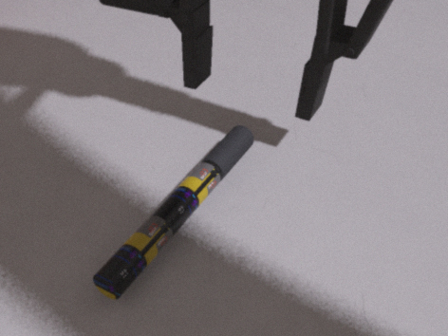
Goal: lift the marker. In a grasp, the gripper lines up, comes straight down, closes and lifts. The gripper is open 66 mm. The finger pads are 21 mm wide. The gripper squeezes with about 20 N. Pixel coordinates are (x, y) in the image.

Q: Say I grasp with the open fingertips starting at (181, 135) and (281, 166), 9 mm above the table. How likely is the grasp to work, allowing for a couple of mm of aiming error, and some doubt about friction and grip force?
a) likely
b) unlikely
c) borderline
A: c
